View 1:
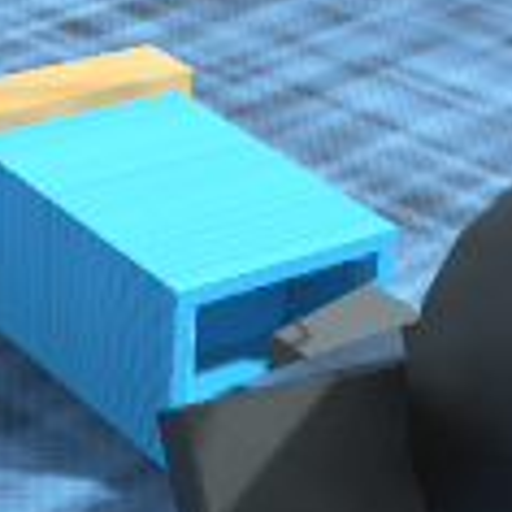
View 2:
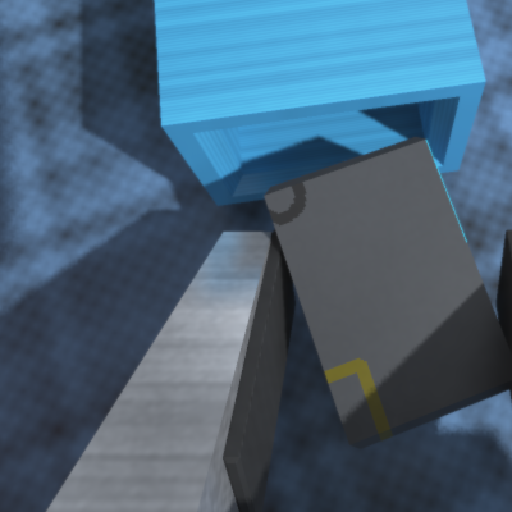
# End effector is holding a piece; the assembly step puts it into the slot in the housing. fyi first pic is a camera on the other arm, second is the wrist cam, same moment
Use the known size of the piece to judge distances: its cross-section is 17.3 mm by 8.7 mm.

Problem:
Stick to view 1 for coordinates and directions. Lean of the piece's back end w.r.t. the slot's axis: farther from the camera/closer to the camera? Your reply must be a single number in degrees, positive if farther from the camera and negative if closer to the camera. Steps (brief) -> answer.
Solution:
If it were straight, the piece would be seen about 50° from end-on
It's seen about 63° from end-on
Its back end leans 63 - 50 = 13° farther from the camera, so its tip points closer to the camera
Answer: 13

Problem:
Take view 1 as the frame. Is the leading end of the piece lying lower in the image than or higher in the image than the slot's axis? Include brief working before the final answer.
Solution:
Tip at [311, 333], slot at [282, 348]
Gap along the axis ≈ 3.9 mm
Pushed straight in, it lands at [290, 319]
Its miss has a component of 29.1 px up in the image
Scale that way ≈ 8.69 px/mm
Offset = 29.1 / 8.69 = 3.3 mm
Answer: higher

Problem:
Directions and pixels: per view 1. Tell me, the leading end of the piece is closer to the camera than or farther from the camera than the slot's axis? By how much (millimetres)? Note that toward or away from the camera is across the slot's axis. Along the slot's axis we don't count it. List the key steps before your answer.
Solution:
View 1: tip at [311, 333], slot at [282, 348]
View 2: tip at [344, 170], slot at [334, 151]
Let g be the gap along the axis, d the offset away from view 1's camera, and s the offset downward in view 1
s ≈ -3.3 mm
In view 1 it looks 1.8 mm out along the axis: 0.76 g + 0.65 d + 0.01 s = 1.8
In view 2 it looks 0.8 mm across the axis (right is positive): 0.76 d - 0.65 s = 0.8
Solving: g = 3.9 mm, d = -1.8 mm
Answer: closer, 1.8 mm
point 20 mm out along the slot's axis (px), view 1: [392, 428]
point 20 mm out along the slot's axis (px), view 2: [360, 325]
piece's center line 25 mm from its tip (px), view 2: [428, 396]
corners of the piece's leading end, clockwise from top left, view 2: [270, 186], [415, 136], [410, 155], [279, 200]
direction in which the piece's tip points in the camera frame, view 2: [-0.35, -0.92, 0.17]
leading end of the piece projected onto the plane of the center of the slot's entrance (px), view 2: [339, 136]

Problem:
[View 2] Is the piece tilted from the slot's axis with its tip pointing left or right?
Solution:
left

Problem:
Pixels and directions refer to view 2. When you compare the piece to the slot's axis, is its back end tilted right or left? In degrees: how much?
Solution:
right, 11°
